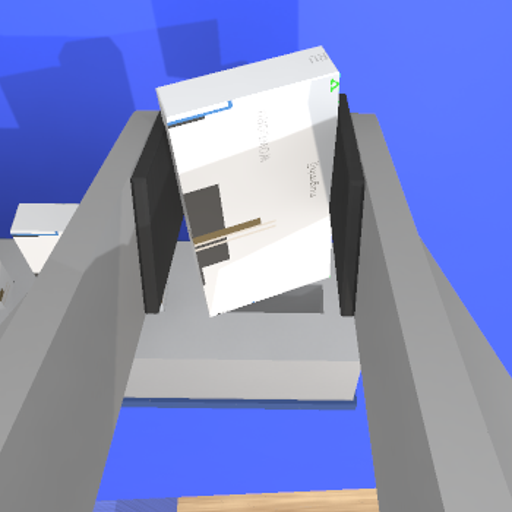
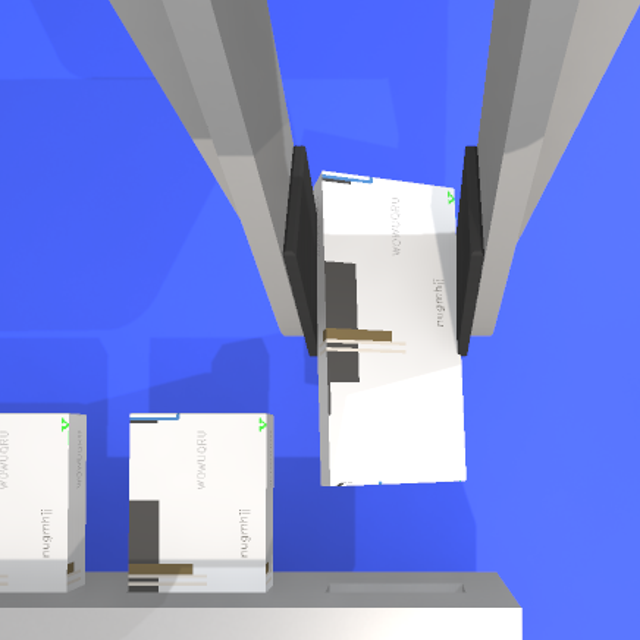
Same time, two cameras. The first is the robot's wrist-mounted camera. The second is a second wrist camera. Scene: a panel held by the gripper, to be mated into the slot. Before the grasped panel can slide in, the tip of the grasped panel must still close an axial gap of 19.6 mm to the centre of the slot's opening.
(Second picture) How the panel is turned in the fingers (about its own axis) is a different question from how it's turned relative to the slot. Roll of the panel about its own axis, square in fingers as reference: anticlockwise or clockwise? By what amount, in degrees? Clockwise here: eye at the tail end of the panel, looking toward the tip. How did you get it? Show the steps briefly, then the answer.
Across its tip, its midline runs from (325, 486) to (458, 480)
Square in the fingers, that would run from (324, 486) to (464, 481)
So it's rolled about 21° anticlockwise
Answer: anticlockwise, 21 degrees
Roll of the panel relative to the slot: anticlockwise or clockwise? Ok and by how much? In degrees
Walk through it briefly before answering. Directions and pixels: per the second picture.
Across its tip, its midline runs from (325, 486) to (458, 480)
Matched to the slot, that would run from (324, 486) to (464, 481)
So it's rolled about 21° anticlockwise
Answer: anticlockwise, 21 degrees
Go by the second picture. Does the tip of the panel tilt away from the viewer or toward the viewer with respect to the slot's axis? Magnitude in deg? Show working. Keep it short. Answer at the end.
If it were straight, the panel would be seen about 86° from end-on
It's seen about 89° from end-on
Its tail end leans 89 - 86 = 3° away from the viewer, so its tip points toward the viewer
Answer: toward, 3 degrees
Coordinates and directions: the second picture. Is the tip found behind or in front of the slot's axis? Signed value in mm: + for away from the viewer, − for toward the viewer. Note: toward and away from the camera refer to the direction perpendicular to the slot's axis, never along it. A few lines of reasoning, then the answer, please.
The second picture: tip at (394, 483), slot at (395, 587)
The first picture: tip at (265, 283), slot at (267, 298)
Let g be the gap along the axis, d the offset away from the second picture's camera, and s the offset to the right in the second picture
s ≈ -0.2 mm
In the second picture it looks 17.7 mm out along the axis: 0.98 g + 0.22 d = 17.7
In the first picture it looks 2.9 mm out along the axis: 0.45 g + 0.89 d - 0.02 s = 2.9
Solving: g = 19.5 mm, d = -6.6 mm
Answer: -6.6
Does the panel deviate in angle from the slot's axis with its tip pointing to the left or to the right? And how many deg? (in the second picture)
right, 2 degrees
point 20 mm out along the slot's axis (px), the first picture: (267, 252)
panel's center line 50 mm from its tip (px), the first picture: (249, 97)
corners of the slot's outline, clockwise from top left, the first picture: (213, 283), (322, 284), (323, 313), (211, 312)
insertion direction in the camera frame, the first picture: [0.00, 0.64, 0.77]
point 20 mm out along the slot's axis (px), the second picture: (395, 479)
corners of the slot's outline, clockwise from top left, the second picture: (329, 583), (462, 583), (465, 592), (325, 592)
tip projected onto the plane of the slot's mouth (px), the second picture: (394, 596)
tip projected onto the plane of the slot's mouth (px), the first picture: (266, 326)
